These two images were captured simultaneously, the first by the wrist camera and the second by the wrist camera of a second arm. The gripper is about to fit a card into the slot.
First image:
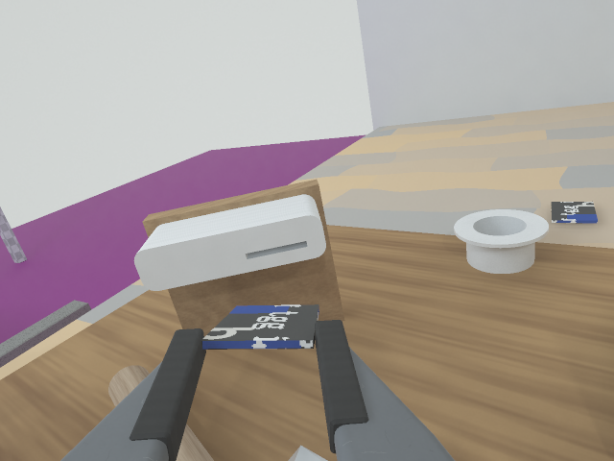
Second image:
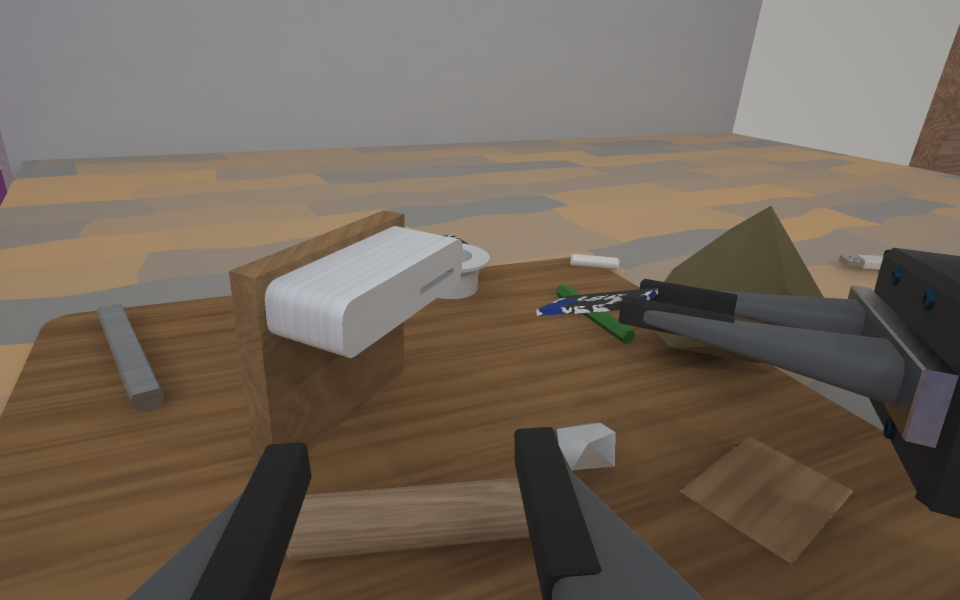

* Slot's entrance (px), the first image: (276, 250)
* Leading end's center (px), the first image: (277, 308)
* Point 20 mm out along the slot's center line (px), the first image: (276, 274)
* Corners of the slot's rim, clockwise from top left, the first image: (245, 253), (306, 240), (307, 246), (246, 259)
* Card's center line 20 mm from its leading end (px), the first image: (266, 328)
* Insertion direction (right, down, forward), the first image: [-0.07, -0.37, 0.93]
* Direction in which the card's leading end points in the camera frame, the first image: [0.07, -0.04, 1.00]
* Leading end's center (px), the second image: (552, 305)
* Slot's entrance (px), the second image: (437, 280)
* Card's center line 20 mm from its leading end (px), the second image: (609, 300)
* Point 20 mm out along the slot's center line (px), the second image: (487, 292)
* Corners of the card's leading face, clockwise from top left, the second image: (535, 309), (566, 295), (567, 301), (536, 316)
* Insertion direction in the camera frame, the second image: [-0.90, -0.22, 0.37]
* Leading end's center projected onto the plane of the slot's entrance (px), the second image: (438, 278)
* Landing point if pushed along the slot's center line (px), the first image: (277, 248)

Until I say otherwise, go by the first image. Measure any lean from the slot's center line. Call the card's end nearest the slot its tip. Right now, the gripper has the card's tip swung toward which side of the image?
Right

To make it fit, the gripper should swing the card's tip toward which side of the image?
Left

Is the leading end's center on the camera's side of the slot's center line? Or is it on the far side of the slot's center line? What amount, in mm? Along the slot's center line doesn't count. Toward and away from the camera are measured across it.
Camera's side, 1 mm

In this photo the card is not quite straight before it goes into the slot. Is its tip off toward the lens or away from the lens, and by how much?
Away from the lens, 19°

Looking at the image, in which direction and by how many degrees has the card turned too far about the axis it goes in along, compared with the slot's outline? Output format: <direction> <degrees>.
clockwise 9
